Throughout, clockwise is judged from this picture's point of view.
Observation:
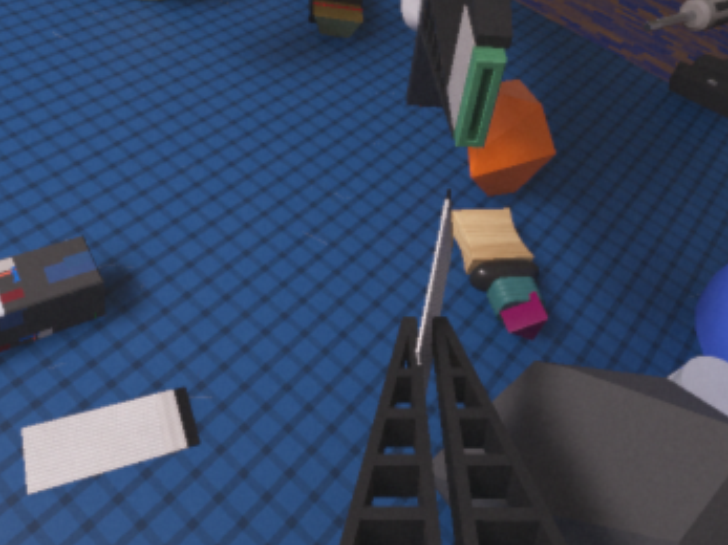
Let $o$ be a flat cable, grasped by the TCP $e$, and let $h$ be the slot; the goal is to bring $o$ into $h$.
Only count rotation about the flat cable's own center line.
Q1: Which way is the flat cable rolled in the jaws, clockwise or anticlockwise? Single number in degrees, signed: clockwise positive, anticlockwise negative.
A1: -7.0
